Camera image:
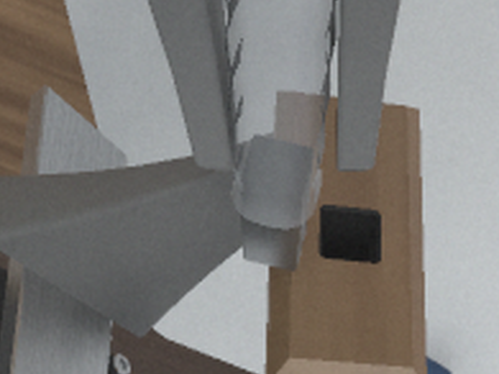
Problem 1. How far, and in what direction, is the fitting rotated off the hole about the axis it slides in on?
10 degrees clockwise
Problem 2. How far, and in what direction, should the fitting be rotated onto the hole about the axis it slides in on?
10 degrees counterclockwise
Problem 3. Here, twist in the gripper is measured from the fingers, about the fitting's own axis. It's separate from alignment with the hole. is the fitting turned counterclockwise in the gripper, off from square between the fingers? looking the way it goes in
no
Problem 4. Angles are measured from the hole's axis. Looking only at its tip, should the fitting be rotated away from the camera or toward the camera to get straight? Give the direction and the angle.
Away from the camera, 2°
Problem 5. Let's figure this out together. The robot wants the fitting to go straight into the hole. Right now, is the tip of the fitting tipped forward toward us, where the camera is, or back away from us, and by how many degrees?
Forward toward us, 2 degrees.
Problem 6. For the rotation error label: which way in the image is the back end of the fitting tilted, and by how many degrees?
Left, 2°
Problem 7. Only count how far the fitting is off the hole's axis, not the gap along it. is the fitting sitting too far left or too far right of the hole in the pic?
too far left
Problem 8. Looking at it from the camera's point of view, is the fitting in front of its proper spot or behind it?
front
